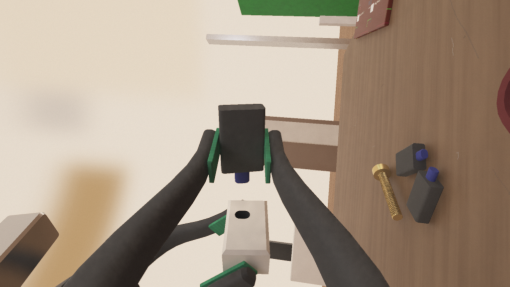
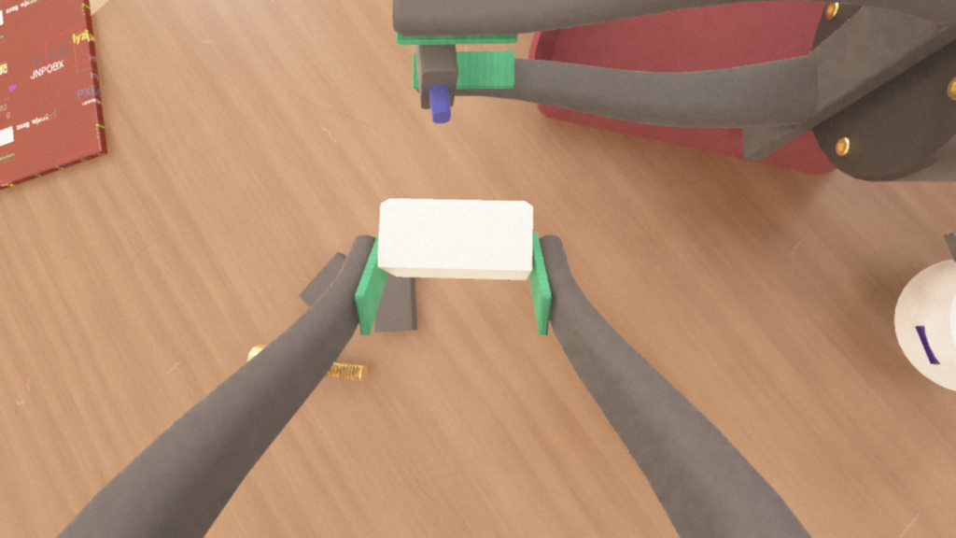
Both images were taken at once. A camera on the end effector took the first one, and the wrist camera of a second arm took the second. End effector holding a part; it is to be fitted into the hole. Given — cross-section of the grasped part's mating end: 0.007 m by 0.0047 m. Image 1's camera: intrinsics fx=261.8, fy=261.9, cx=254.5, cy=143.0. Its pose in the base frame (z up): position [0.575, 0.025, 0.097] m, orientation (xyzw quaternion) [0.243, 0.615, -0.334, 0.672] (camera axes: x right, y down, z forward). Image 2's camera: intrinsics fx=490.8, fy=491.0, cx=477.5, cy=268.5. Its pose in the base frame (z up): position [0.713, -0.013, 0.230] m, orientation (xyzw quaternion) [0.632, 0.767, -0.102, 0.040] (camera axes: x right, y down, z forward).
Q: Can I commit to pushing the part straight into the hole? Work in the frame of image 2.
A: No. Tilt the part's tail end 8 degrees right, pivoting on its tip. Roll it 10 degrees clockwise, as seen from its tail end. Then guide it straight in.
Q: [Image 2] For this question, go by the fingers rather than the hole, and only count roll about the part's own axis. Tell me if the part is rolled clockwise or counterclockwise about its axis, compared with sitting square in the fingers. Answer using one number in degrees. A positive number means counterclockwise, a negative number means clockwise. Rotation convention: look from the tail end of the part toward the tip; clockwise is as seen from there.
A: 10
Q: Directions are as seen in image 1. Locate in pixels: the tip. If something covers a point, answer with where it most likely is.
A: (242, 180)
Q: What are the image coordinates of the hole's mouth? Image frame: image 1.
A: (242, 214)
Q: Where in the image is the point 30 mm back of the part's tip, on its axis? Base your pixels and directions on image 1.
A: (241, 120)
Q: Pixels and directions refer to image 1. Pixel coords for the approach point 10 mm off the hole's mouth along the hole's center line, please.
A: (242, 200)
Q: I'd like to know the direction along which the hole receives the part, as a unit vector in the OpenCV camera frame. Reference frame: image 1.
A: [-0.02, 0.85, 0.53]
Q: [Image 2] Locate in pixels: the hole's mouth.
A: (437, 206)
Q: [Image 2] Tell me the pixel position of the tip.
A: (441, 118)
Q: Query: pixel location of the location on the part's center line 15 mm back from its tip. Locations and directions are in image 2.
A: (435, 61)
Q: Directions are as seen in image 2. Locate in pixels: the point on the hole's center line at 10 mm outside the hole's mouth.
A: (439, 167)
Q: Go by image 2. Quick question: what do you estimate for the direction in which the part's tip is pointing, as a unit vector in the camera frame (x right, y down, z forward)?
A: [0.11, 0.99, -0.11]
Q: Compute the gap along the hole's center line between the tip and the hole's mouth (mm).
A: 22.5 mm
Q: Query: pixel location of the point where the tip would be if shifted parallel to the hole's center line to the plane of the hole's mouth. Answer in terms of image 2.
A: (438, 206)
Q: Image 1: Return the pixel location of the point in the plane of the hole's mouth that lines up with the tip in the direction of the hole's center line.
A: (242, 214)
